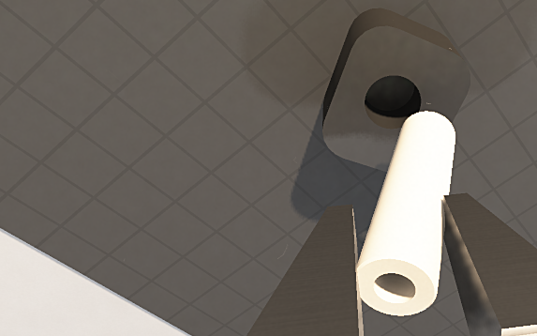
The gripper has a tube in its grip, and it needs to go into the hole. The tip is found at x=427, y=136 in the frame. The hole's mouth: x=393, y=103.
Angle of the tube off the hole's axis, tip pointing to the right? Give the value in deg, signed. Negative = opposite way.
15
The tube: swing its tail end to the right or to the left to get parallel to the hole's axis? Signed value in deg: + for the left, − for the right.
-15
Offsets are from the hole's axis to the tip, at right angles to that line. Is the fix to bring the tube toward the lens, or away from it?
Toward the lens, 9.0 mm.
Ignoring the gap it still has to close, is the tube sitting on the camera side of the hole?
No
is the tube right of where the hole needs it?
yes
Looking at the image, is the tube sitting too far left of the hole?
No
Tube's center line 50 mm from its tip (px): x=407, y=228
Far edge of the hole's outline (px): x=401, y=127
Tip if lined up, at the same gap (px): x=397, y=121
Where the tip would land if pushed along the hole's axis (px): x=420, y=117
